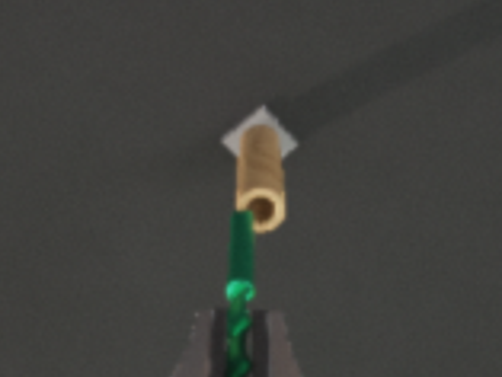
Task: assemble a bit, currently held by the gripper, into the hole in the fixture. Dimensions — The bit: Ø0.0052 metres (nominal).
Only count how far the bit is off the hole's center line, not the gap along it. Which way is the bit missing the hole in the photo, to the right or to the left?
It's missing it to the left.
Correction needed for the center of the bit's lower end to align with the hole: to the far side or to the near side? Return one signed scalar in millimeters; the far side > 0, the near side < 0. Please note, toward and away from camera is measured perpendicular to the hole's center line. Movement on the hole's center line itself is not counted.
1.4
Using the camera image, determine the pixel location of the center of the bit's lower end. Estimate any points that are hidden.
(242, 217)
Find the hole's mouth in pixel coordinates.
(260, 210)
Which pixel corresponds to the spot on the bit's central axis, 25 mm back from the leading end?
(240, 274)
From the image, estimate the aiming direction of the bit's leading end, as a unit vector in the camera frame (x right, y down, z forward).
[-0.01, -0.53, 0.85]
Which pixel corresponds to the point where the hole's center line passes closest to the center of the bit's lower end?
(260, 223)
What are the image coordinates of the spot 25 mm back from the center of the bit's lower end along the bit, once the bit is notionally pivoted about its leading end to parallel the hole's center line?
(240, 274)
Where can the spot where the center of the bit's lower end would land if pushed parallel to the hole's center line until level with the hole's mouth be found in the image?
(242, 205)
